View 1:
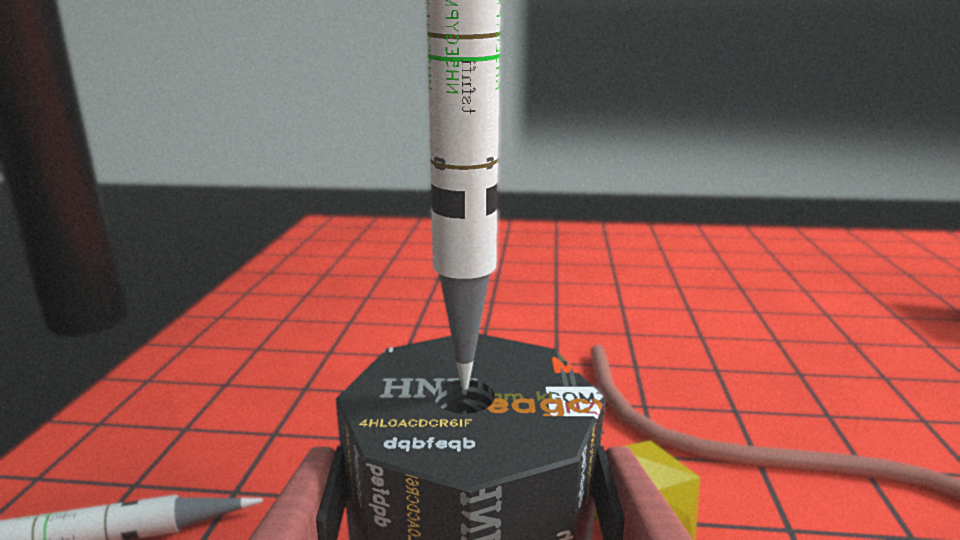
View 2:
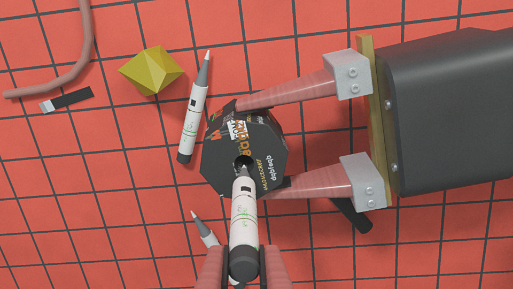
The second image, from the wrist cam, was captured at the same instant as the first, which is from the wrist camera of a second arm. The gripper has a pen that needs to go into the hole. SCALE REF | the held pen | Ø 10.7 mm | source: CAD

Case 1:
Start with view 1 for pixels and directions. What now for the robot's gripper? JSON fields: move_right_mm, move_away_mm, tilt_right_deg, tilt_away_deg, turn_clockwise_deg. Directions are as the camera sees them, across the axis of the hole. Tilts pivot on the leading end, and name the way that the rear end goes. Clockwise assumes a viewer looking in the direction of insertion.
{"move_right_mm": 0.0, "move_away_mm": 0.0, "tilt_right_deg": 0, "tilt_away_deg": 0, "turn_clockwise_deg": 0}
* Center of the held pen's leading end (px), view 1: [464, 387]
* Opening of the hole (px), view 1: [464, 395]
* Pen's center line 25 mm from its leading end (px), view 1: [464, 262]
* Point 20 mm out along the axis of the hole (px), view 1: [464, 298]
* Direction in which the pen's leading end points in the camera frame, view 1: [0.00, 0.90, 0.43]
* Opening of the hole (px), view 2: [244, 164]
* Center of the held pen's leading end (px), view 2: [244, 165]
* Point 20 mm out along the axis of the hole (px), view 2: [244, 180]
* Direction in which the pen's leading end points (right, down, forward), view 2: [-0.02, -0.37, 0.93]
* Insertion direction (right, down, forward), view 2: [-0.02, -0.37, 0.93]
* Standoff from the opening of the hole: 1.7 mm
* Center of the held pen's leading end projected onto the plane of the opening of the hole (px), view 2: [244, 164]
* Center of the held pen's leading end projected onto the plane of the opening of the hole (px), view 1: [464, 395]
